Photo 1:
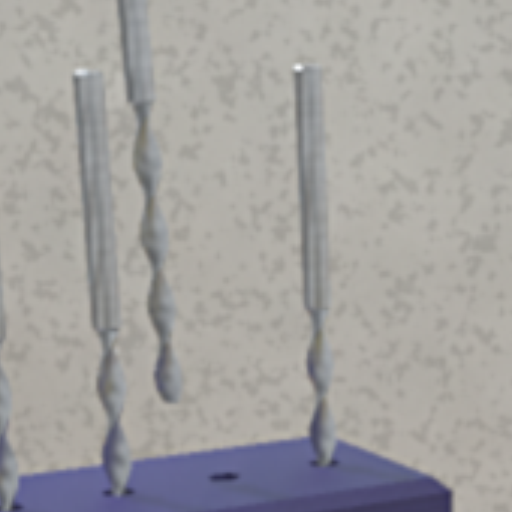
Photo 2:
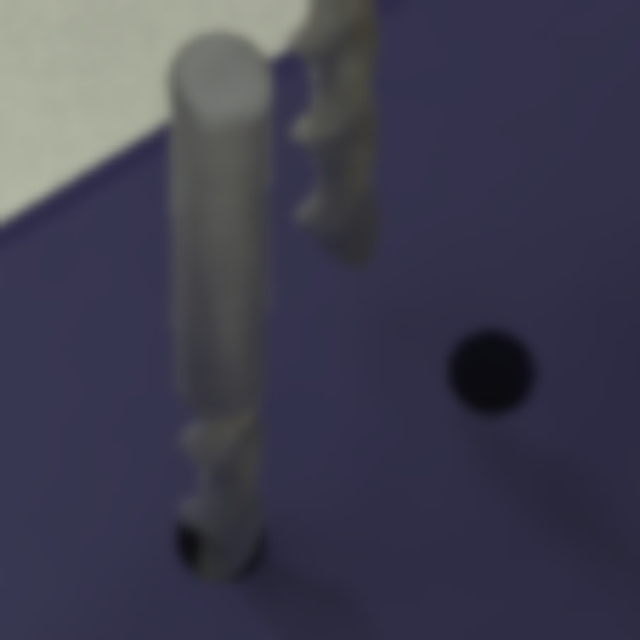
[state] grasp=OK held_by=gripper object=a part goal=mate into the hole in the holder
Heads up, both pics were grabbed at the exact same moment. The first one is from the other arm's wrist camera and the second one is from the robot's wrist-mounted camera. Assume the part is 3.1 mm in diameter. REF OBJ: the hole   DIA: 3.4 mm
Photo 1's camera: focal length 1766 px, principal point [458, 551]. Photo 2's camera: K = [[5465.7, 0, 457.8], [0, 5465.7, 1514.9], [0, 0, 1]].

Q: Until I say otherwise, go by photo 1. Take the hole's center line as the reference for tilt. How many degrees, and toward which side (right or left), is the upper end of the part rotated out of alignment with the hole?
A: 1.8° to the left
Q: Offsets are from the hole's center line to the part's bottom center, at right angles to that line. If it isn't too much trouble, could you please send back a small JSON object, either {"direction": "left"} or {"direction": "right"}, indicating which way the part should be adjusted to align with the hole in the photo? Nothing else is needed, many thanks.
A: {"direction": "right"}
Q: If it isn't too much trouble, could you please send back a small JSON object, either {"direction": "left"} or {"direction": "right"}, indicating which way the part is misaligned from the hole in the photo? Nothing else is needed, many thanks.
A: {"direction": "left"}
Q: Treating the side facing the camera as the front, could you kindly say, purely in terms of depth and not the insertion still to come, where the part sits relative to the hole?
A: Behind it
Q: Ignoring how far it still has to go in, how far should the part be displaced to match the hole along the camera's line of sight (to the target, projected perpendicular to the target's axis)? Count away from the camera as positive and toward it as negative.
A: -3.3 mm
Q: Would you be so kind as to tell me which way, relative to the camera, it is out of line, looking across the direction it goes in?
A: Away from the camera
